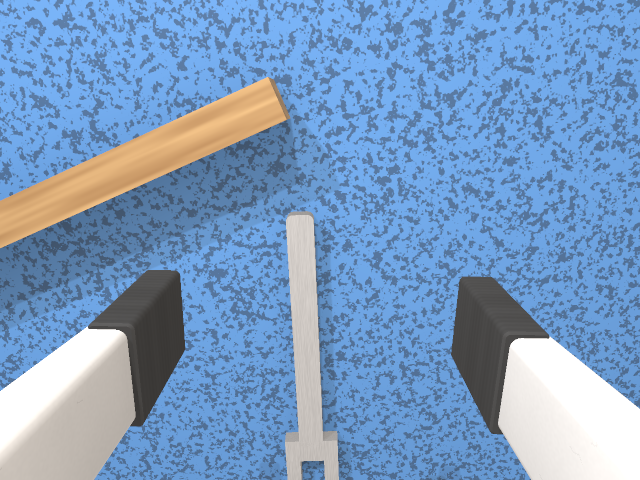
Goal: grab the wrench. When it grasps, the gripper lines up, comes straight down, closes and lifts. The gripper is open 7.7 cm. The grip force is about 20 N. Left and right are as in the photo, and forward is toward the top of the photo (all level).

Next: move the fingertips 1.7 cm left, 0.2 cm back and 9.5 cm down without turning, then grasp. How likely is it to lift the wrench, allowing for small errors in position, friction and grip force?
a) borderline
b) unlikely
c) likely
c

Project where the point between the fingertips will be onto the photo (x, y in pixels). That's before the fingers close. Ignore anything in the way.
(286, 232)

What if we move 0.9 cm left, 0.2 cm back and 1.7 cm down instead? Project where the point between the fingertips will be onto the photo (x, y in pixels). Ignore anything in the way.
(290, 297)

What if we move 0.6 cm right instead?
(341, 315)
